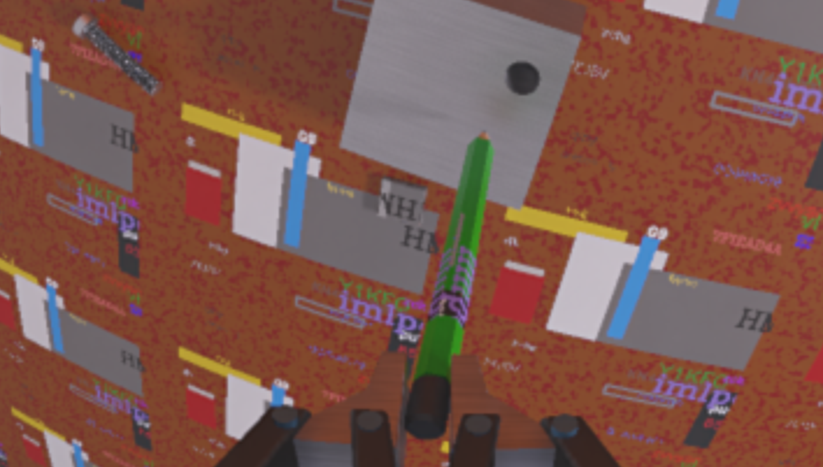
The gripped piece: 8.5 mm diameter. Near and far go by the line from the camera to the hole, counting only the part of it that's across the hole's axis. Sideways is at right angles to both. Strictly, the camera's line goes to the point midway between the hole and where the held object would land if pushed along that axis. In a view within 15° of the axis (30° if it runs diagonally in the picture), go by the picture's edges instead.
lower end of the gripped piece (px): [484, 132]
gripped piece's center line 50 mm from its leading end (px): [466, 218]
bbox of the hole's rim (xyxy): [504, 61, 540, 95]
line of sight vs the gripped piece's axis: 29°
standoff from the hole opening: 6.4 mm
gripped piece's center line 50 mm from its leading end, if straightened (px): [451, 204]
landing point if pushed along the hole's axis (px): [487, 124]

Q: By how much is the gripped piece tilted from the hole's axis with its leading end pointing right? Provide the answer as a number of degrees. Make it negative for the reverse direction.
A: -6

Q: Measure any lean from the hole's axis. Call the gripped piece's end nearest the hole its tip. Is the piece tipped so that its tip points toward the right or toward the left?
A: Its tip points toward the left.

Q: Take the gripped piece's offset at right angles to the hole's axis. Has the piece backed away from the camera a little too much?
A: Yes

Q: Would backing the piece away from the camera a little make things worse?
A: Yes

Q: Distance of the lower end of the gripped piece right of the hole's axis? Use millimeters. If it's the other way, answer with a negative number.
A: -4.5

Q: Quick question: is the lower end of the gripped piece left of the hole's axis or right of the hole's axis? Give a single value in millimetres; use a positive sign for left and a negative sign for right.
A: 4.5

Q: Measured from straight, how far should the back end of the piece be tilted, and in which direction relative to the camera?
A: 3°, toward the camera

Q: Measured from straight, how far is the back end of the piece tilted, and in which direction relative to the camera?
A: 3°, away from the camera
